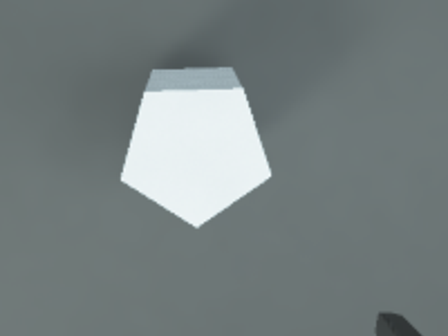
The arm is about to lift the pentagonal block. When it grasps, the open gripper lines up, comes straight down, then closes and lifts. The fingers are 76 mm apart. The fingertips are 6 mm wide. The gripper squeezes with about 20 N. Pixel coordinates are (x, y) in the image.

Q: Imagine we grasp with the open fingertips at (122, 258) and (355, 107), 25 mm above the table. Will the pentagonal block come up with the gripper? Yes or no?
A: Yes
